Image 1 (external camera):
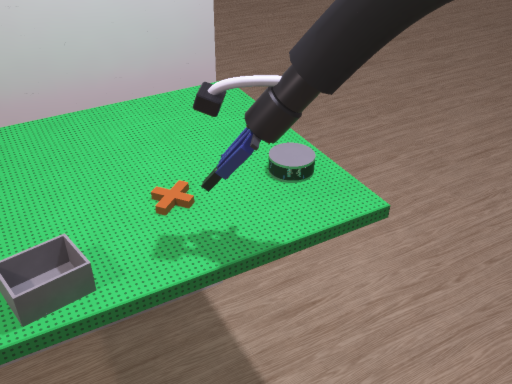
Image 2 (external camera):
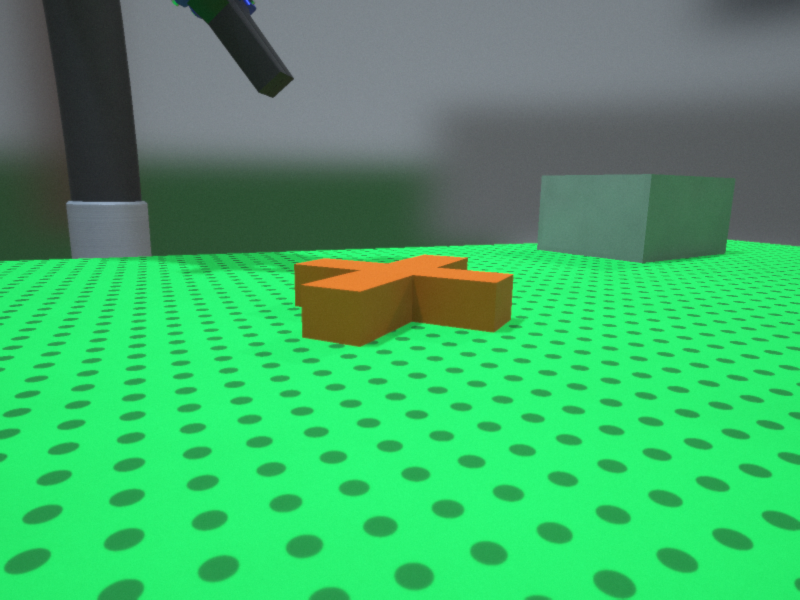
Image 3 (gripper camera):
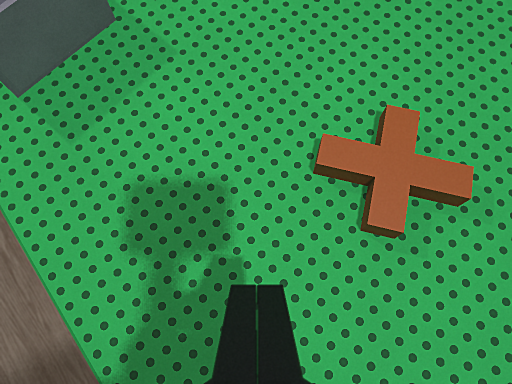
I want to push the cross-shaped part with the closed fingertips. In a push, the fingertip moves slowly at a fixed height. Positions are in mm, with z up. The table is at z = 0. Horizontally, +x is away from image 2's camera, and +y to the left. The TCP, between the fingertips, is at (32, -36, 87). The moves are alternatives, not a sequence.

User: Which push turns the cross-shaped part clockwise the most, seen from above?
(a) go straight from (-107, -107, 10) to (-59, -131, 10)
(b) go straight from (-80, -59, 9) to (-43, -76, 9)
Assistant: (b)
